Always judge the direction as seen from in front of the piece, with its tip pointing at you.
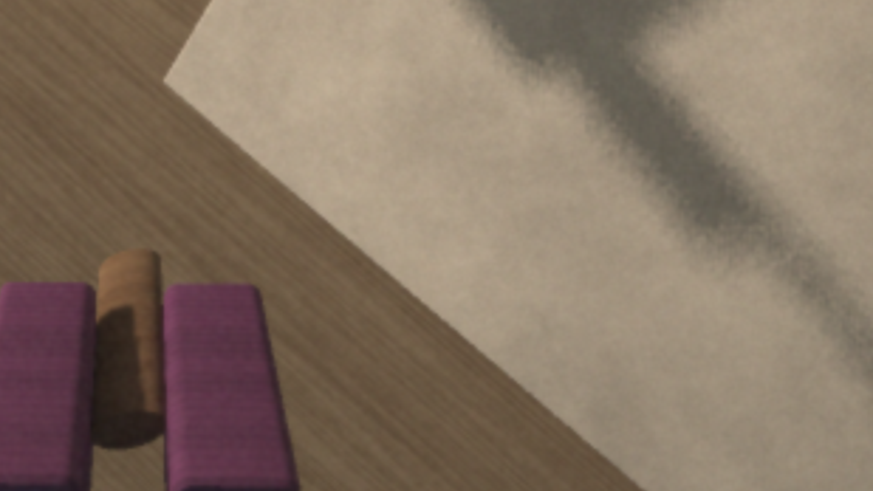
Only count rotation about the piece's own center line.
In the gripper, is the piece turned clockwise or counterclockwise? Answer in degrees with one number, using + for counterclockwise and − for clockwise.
-17.1
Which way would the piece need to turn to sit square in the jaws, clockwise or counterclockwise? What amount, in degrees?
counterclockwise, 17.1°
